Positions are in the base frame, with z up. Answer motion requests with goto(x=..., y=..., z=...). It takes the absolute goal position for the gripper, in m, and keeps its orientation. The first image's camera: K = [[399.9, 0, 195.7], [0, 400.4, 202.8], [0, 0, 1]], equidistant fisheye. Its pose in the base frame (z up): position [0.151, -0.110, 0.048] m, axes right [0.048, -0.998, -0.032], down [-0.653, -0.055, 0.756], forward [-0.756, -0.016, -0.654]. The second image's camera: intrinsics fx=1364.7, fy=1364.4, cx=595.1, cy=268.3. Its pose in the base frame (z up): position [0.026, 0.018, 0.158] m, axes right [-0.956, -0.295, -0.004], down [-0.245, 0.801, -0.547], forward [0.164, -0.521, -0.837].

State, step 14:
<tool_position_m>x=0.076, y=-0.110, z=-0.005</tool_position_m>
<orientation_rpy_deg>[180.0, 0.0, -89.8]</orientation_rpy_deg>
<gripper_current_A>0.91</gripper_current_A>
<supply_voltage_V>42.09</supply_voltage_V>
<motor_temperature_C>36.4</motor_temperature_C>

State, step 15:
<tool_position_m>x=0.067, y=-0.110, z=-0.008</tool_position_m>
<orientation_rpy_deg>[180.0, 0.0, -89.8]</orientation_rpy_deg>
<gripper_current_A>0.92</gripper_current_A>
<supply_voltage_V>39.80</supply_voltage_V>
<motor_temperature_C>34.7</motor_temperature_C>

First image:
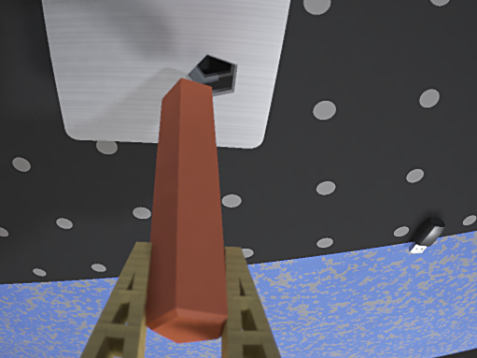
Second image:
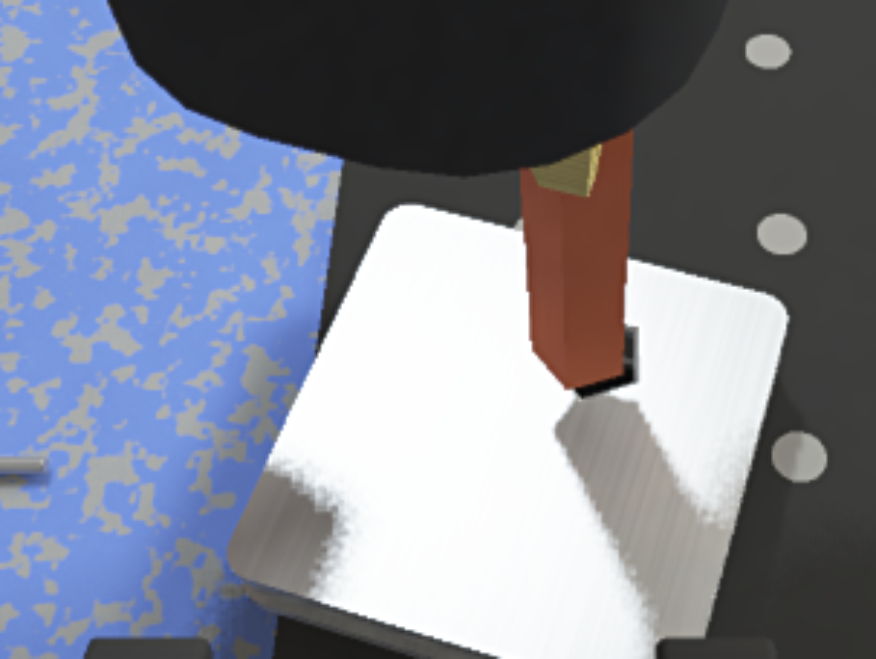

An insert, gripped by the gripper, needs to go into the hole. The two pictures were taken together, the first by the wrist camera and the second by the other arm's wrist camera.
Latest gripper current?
0.92 A

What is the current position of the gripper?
x=0.067, y=-0.110, z=-0.008

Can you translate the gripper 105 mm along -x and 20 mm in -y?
goto(x=-0.038, y=-0.130, z=-0.008)

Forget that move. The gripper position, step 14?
x=0.076, y=-0.110, z=-0.005
